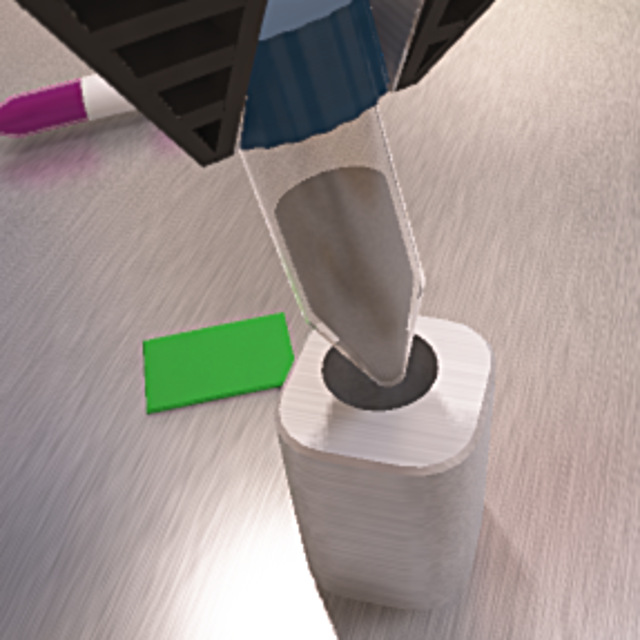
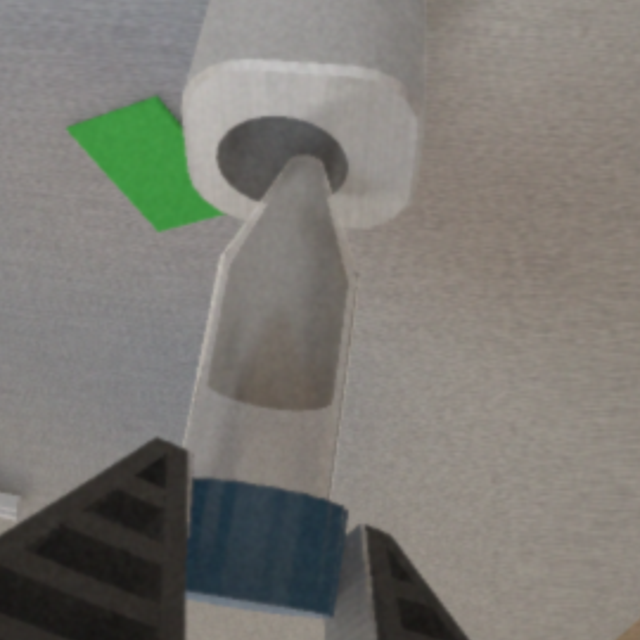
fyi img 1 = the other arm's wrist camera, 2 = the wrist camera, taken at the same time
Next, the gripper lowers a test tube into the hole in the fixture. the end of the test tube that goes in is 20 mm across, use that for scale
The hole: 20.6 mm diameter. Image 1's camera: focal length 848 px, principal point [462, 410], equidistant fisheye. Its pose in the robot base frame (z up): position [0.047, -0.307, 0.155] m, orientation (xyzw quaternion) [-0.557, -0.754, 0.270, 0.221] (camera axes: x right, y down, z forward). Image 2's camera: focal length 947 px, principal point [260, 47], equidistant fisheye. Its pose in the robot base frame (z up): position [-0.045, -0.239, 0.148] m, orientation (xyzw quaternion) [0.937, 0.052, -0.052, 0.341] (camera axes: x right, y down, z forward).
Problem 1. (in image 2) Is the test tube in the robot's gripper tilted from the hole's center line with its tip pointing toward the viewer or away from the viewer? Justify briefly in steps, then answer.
If it were straight, the test tube would be seen about 47° from end-on
It's seen about 60° from end-on
Its tail end leans 60 - 47 = 13° away from the viewer, so its tip points toward the viewer
=> Toward

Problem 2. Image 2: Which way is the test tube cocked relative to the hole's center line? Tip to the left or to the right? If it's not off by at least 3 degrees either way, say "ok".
ok

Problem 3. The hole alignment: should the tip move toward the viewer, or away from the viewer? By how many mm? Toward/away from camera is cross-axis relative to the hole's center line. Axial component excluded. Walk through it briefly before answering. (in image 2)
Image 2: tip at [306, 163], hole at [281, 163]
Image 1: tip at [390, 376], hole at [380, 366]
Let g be the gap along the axis, d the offset away from image 2's camera, and s the offset to the right in image 2
s ≈ 3.7 mm
In image 2 it looks -0.6 mm out along the axis: 0.73 g + 0.68 d - 0.01 s = -0.6
In image 1 it looks 1.7 mm across the axis (right is positive): -0.92 d - 0.39 s = 1.7
Solving: g = 2.4 mm, d = -3.4 mm
=> Away, 3.4 mm
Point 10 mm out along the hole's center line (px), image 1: [377, 325]
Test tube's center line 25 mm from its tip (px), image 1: [350, 256]
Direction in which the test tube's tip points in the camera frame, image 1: [0.19, 0.70, 0.69]
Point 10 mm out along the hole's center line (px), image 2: [273, 212]
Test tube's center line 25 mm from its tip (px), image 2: [282, 317]
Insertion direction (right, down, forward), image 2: [0.13, -0.63, 0.76]
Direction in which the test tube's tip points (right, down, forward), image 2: [0.16, -0.79, 0.59]
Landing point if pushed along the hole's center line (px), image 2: [307, 152]
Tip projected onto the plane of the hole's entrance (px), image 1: [390, 385]
